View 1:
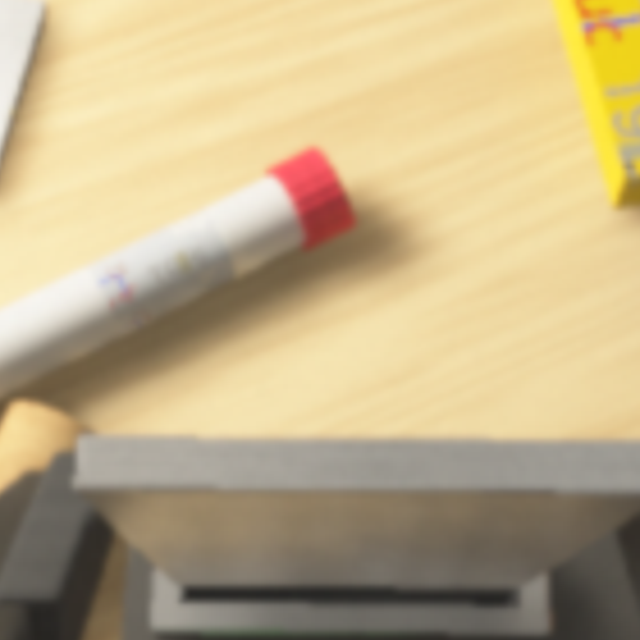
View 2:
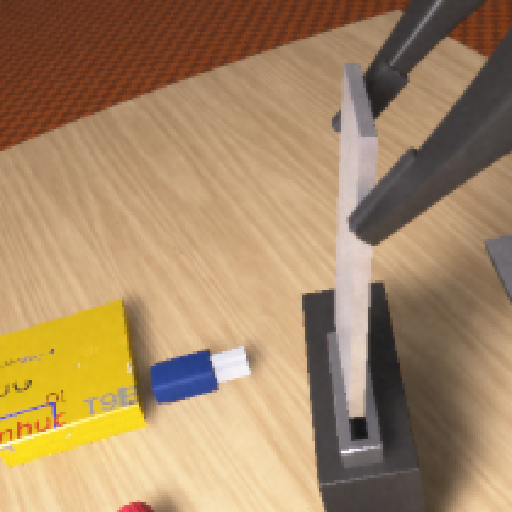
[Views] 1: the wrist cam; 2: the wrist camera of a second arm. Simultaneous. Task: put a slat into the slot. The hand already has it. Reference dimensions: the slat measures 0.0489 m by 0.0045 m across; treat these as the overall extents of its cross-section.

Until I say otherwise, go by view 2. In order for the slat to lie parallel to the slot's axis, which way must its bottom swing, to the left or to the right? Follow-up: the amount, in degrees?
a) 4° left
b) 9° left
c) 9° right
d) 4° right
c

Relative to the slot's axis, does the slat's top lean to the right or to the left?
Right

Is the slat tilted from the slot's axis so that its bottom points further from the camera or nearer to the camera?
Nearer

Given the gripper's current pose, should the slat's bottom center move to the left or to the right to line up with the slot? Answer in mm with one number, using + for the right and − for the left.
0.2
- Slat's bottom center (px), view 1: [350, 569]
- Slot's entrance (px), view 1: [350, 586]
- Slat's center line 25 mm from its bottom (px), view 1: [354, 551]
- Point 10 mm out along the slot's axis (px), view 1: [350, 568]
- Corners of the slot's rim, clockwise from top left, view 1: [181, 565], [520, 569], [522, 607], [179, 602]
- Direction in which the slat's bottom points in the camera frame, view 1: [-0.03, 0.33, 0.94]
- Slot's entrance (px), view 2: [352, 385]
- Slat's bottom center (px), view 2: [348, 366]
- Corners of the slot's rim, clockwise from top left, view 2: [338, 337], [353, 335], [368, 438], [351, 441]
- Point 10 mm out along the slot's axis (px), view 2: [348, 363]
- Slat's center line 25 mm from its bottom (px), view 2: [350, 304]
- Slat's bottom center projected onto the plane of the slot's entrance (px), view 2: [352, 385]
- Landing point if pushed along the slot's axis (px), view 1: [350, 584]

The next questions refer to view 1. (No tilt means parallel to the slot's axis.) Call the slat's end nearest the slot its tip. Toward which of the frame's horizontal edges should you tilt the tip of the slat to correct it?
Toward the bottom edge

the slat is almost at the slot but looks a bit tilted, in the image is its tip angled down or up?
its tip is angled up.
